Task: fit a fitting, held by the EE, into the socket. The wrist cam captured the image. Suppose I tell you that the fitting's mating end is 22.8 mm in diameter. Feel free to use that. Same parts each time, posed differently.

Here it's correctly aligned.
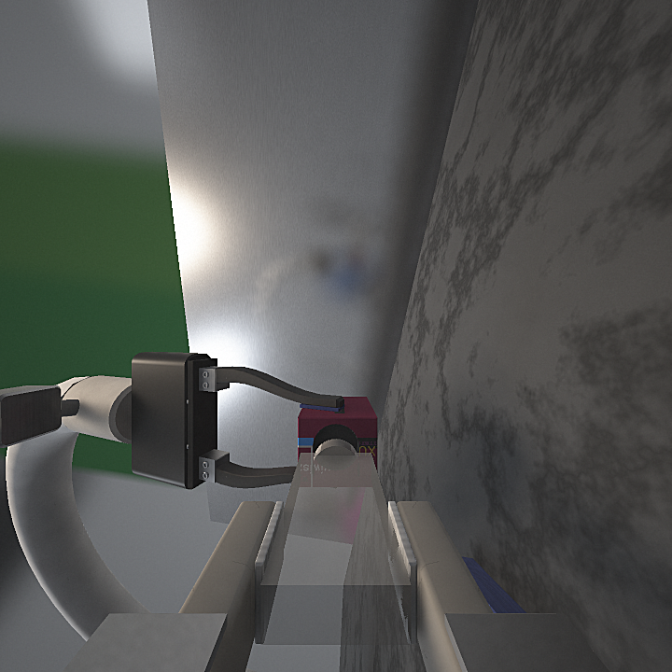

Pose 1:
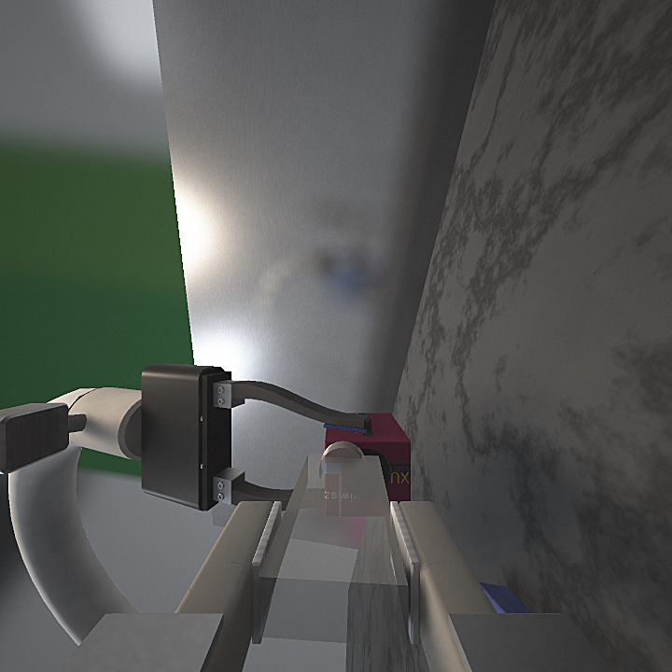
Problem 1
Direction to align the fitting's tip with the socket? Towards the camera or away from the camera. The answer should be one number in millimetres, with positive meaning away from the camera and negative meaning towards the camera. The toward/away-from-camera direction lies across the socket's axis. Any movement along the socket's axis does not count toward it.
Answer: 9.8
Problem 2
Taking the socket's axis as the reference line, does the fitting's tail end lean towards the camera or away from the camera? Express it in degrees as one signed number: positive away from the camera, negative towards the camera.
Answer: -2.0

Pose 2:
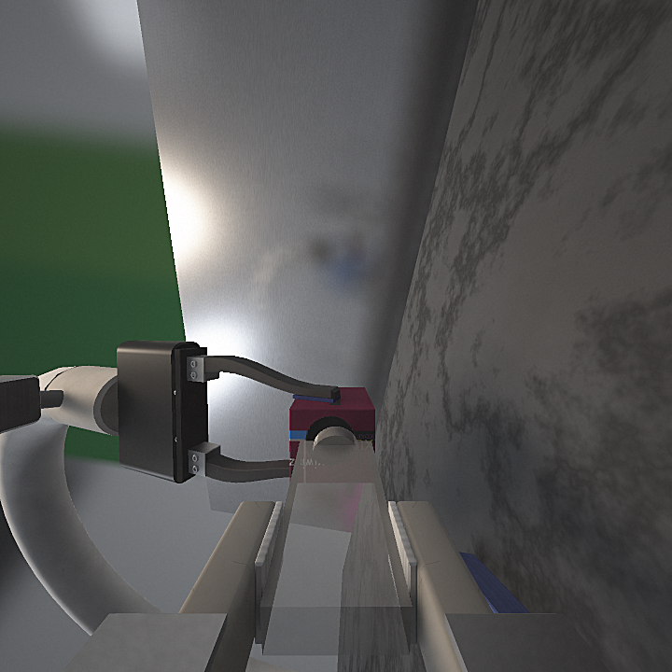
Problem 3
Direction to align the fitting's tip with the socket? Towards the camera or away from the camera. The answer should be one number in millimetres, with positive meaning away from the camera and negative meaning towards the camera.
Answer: -0.1
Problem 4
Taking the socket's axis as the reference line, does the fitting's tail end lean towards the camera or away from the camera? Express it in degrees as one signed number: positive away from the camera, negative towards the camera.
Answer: 7.0

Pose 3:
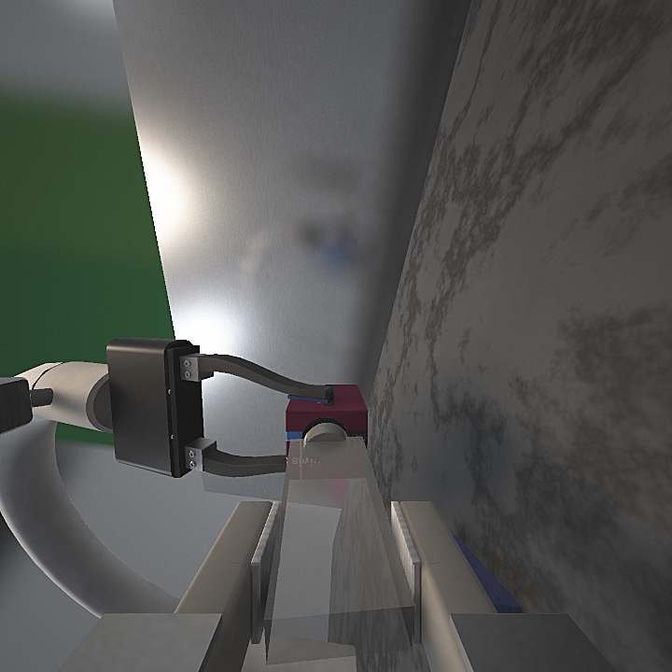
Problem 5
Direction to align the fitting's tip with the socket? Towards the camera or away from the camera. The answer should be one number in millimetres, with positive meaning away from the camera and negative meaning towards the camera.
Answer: 5.8
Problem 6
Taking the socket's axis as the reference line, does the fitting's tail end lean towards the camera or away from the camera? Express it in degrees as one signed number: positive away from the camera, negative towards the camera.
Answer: 6.0

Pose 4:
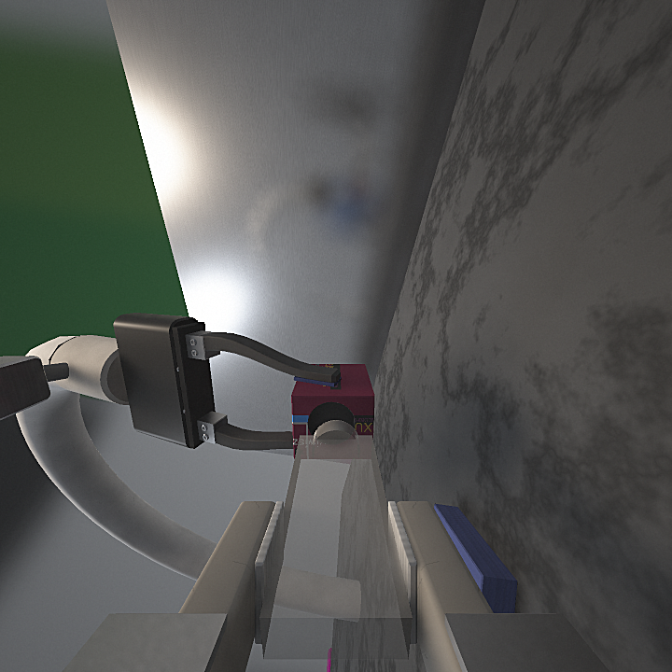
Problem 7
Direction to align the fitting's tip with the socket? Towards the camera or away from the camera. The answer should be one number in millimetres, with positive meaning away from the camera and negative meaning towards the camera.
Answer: 0.1
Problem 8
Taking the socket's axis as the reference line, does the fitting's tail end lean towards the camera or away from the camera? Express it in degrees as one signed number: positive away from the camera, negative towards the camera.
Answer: 0.0

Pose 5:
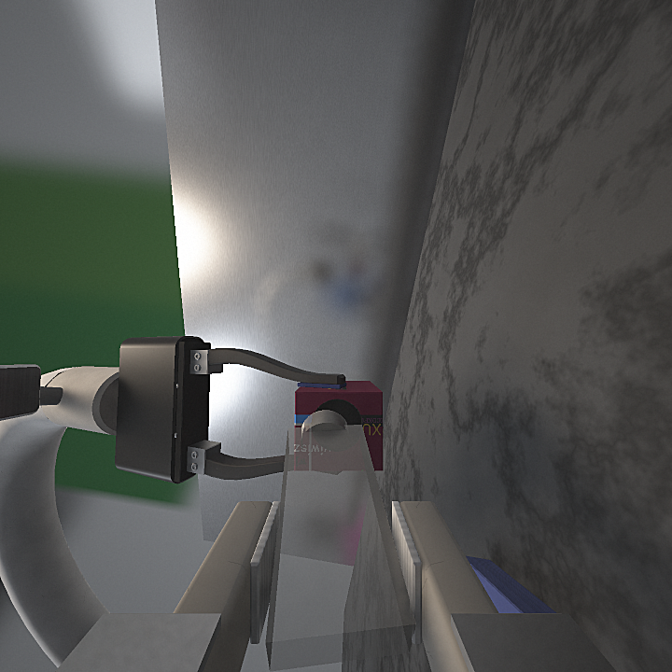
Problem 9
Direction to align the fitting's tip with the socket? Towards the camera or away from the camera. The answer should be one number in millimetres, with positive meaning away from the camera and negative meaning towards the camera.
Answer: -0.5
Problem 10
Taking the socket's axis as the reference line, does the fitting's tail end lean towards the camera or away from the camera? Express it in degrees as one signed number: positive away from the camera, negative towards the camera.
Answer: 24.6

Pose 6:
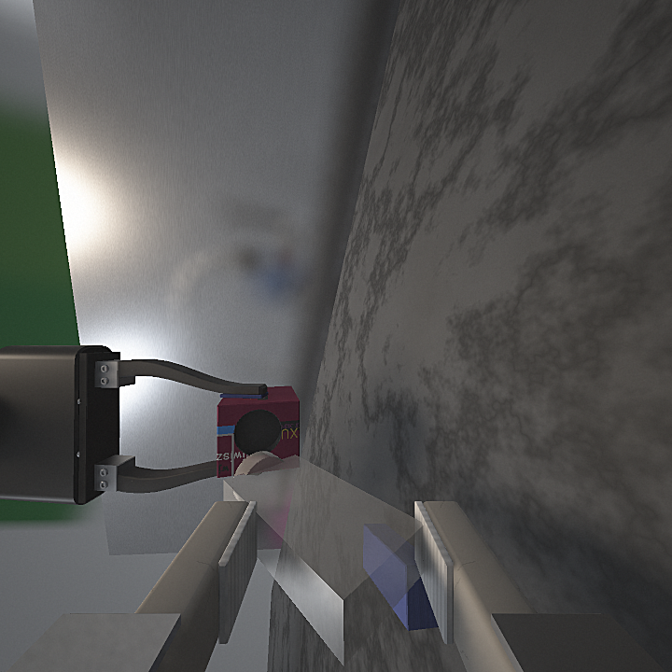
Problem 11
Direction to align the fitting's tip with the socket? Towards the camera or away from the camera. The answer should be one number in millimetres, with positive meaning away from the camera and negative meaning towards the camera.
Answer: -9.5
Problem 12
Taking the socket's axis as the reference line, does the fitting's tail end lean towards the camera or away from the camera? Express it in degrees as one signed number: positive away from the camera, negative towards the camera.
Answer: -3.1

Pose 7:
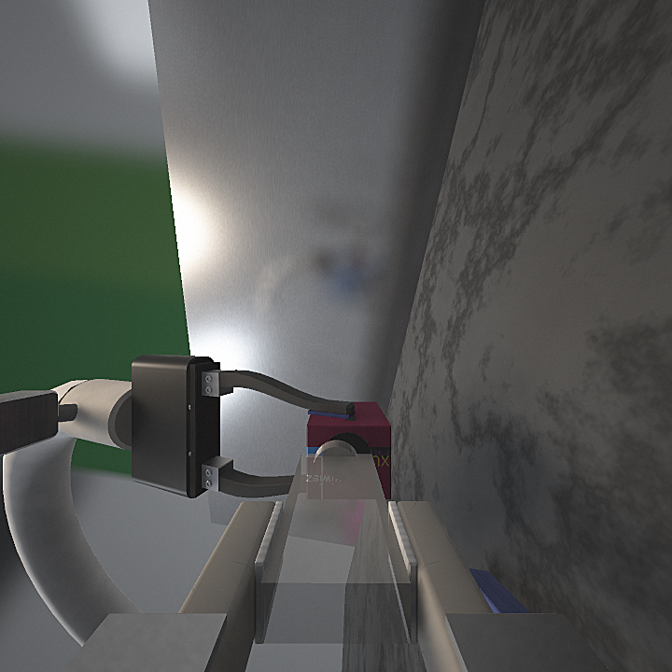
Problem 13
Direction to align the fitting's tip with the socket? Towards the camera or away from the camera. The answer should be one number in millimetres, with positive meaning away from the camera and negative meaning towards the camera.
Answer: 1.5
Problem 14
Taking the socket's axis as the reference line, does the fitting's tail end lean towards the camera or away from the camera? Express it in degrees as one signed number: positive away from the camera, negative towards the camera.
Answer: -0.8
